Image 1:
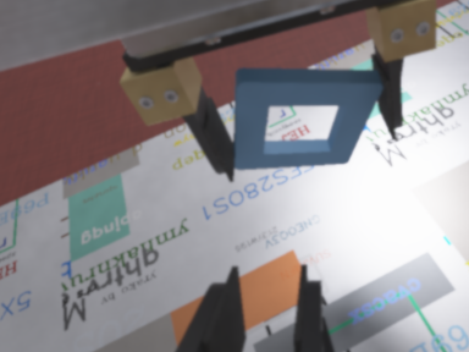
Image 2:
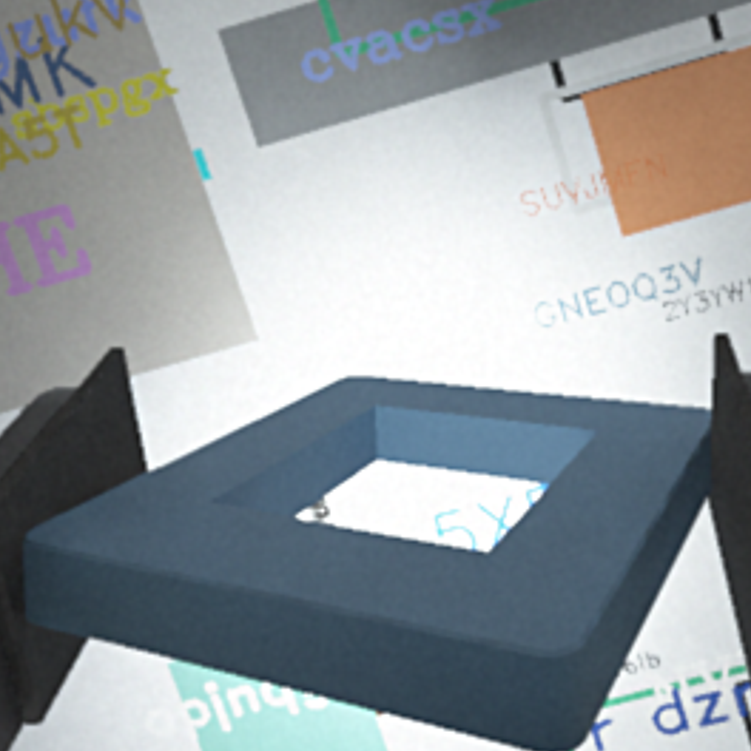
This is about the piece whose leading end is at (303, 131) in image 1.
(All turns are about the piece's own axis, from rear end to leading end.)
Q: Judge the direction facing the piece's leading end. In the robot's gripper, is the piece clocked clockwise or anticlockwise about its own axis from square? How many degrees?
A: clockwise, 21°

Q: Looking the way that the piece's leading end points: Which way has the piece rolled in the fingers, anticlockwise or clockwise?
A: anticlockwise
